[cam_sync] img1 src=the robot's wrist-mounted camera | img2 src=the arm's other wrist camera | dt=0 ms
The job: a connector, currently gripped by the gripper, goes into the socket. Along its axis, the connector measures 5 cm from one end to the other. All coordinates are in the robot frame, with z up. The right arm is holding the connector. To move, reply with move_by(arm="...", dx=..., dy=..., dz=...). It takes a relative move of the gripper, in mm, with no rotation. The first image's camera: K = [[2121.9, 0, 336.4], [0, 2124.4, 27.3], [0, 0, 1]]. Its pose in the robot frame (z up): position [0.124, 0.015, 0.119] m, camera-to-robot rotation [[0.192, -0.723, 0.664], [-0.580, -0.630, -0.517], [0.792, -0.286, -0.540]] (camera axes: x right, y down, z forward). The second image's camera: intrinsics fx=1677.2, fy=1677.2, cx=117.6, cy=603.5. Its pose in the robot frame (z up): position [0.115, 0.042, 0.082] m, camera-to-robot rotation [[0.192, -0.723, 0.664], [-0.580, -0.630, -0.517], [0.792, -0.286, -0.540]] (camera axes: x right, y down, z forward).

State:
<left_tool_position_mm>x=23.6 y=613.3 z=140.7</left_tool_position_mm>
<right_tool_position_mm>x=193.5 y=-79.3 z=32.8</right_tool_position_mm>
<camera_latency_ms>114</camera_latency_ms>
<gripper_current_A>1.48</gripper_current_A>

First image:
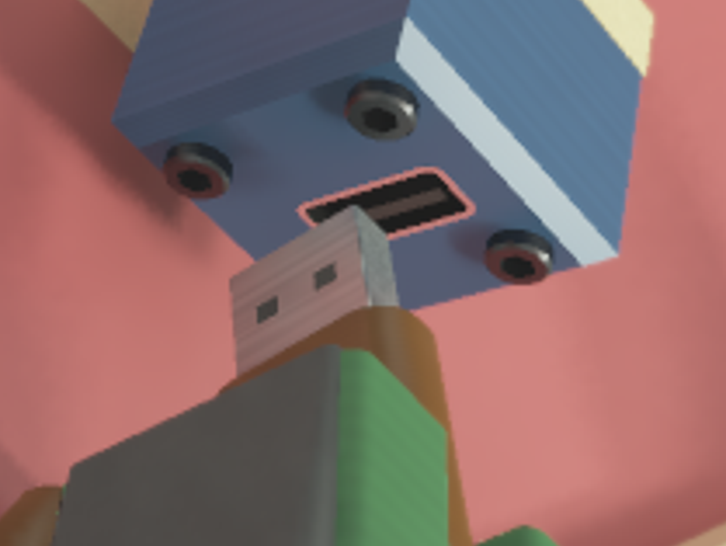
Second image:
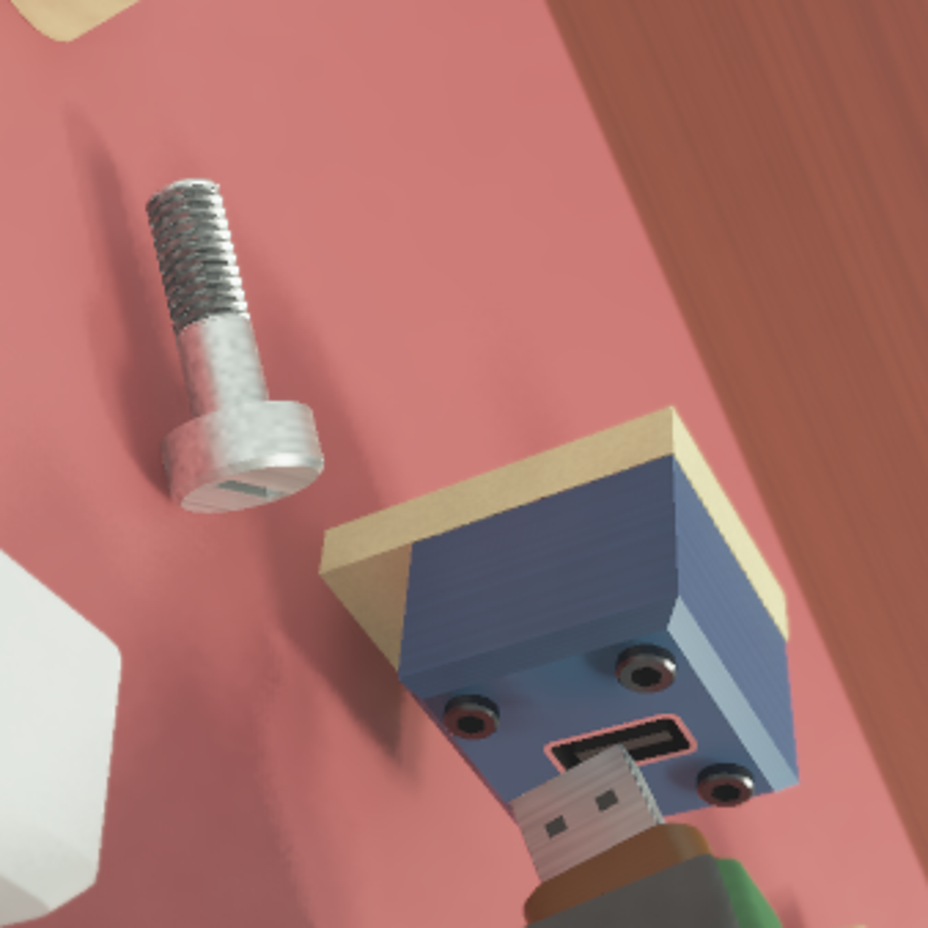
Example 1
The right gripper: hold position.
move_by(arm="right", dx=0.0, dy=0.0, dz=0.0)
